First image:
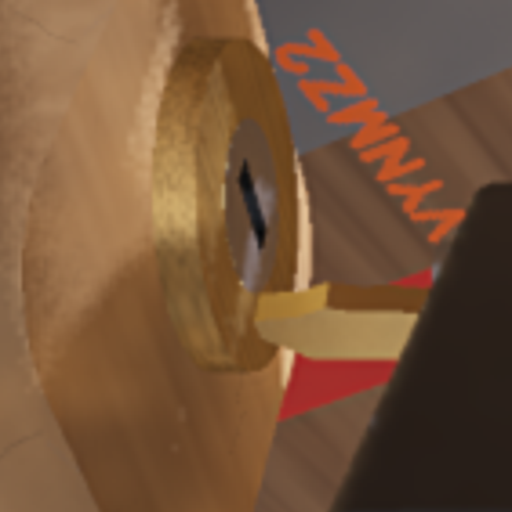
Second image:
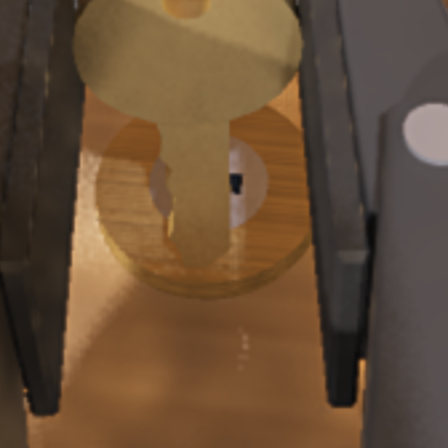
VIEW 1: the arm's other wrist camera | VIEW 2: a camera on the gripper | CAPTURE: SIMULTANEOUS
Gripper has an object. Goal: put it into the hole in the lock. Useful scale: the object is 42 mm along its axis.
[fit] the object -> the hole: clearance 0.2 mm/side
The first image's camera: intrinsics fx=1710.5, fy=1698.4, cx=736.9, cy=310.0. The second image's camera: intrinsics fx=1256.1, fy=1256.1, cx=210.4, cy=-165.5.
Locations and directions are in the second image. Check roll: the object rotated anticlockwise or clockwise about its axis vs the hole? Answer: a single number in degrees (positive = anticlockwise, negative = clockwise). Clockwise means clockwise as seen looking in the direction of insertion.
8.6

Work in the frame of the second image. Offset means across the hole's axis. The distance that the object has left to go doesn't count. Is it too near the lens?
Yes

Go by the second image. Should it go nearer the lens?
No
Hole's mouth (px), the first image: (252, 205)
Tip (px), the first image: (260, 316)
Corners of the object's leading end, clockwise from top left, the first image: (259, 294), (266, 312), (261, 338), (254, 320)
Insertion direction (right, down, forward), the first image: [-1.00, 0.02, 0.02]
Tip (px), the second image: (195, 258)
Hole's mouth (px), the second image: (208, 181)
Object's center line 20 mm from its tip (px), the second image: (190, 129)
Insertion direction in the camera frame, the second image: [0.03, 0.79, 0.62]
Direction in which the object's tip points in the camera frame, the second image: [0.01, 0.79, 0.62]
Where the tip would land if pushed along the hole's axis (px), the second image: (196, 274)
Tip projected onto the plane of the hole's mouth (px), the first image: (219, 317)

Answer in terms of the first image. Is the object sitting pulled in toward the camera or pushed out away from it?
Pulled in toward the camera, 8 mm.
